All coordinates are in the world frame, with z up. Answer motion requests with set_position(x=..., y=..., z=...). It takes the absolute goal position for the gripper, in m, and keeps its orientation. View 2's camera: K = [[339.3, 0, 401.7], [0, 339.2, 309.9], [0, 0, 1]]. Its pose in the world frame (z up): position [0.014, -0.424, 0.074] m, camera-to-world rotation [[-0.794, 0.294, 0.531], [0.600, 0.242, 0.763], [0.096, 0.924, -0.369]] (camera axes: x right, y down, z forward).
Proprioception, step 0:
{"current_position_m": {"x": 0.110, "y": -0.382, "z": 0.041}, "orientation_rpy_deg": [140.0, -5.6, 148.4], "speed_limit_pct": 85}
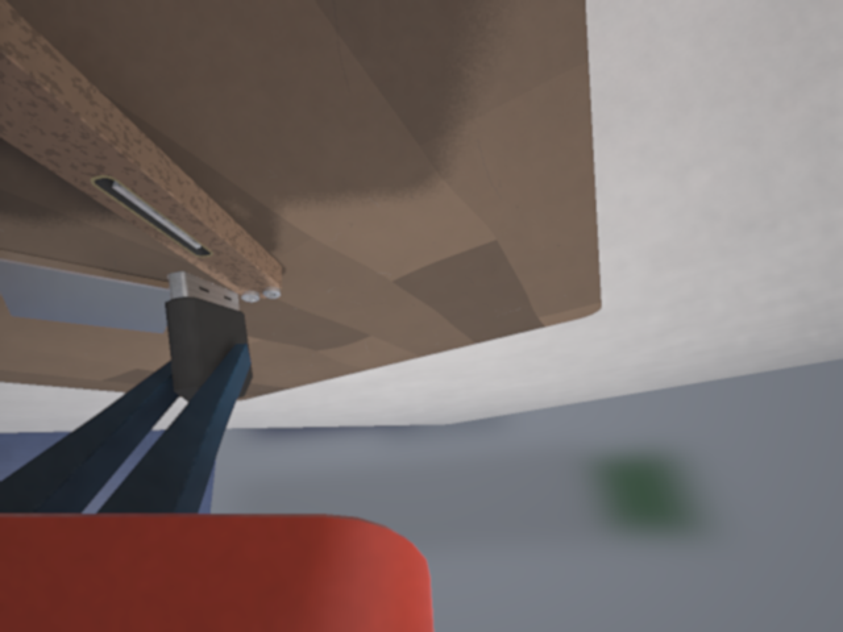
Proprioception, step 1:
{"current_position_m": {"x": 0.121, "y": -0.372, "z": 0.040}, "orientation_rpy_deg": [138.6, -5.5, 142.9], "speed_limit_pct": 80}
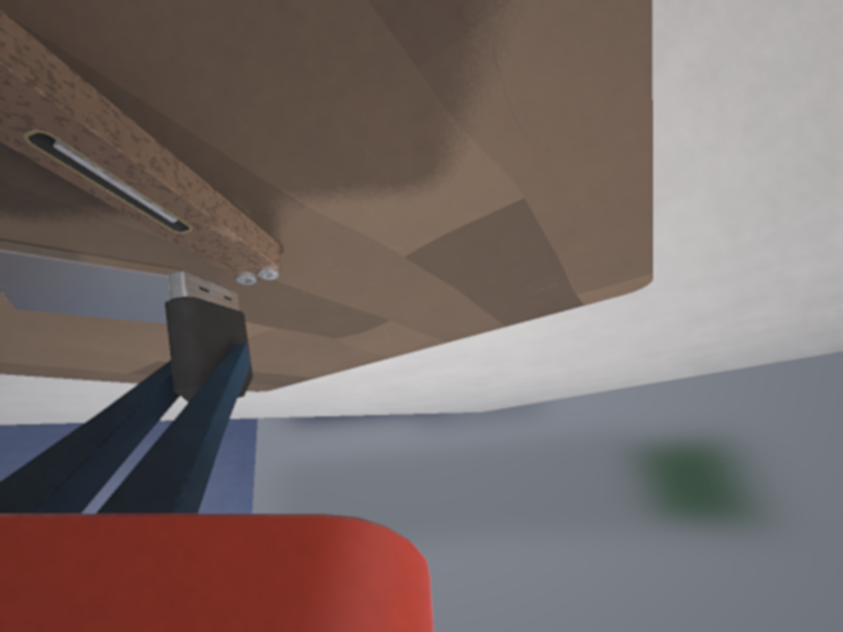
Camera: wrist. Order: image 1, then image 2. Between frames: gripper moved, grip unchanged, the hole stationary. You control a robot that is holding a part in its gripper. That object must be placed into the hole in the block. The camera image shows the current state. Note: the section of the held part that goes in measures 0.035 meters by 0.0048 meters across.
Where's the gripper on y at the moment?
-0.372
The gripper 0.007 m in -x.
set_position(x=0.114, y=-0.372, z=0.040)
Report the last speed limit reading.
80%
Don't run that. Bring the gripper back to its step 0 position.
set_position(x=0.110, y=-0.382, z=0.041)
